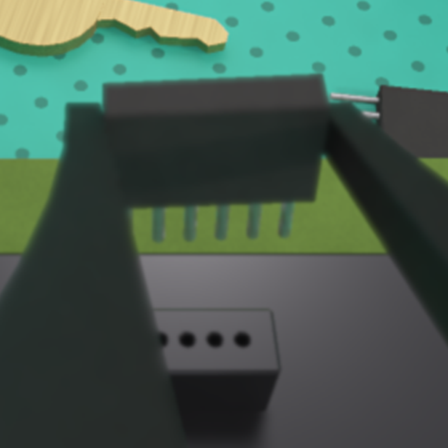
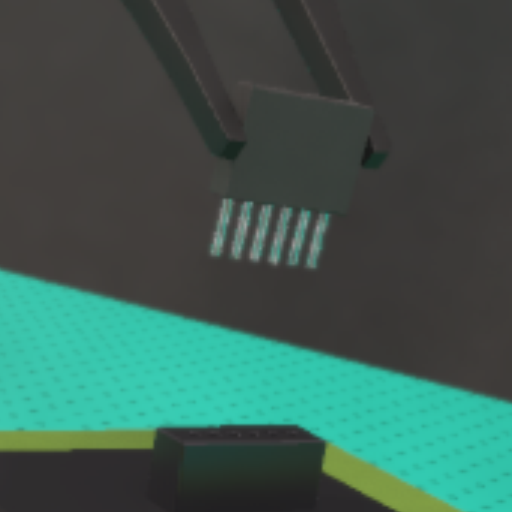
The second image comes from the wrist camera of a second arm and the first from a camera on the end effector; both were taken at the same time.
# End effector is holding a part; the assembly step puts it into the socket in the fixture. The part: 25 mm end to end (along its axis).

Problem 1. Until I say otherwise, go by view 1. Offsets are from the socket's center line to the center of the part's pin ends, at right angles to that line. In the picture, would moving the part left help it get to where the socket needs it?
Yes
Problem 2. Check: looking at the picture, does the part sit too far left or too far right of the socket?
Too far right
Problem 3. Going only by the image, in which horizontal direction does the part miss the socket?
Rightward
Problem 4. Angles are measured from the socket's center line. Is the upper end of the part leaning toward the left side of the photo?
Yes
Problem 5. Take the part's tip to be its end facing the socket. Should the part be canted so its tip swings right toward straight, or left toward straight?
Left
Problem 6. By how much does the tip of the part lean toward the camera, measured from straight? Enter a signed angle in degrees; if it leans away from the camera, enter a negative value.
2.1°
